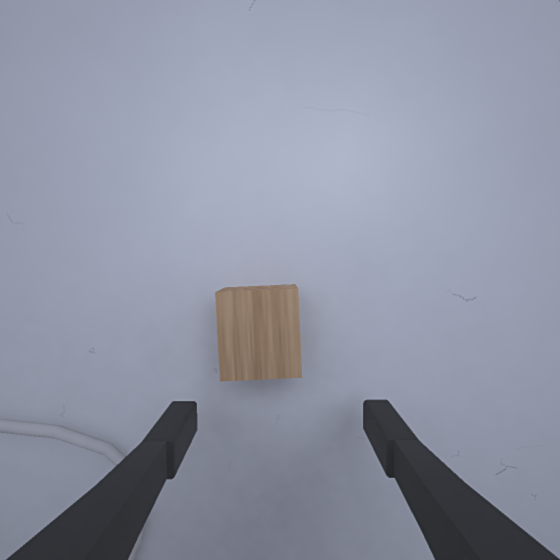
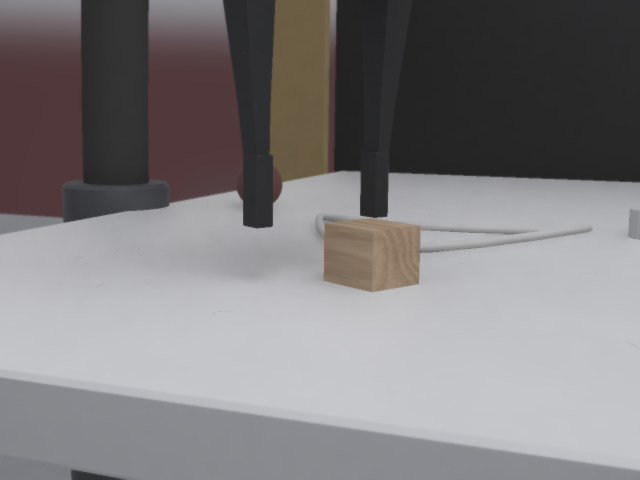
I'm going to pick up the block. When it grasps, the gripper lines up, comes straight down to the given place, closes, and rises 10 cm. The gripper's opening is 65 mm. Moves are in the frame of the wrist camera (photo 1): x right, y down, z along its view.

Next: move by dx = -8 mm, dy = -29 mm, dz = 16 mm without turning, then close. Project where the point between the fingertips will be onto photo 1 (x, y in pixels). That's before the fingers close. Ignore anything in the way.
[262, 336]

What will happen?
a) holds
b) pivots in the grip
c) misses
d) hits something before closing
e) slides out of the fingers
a
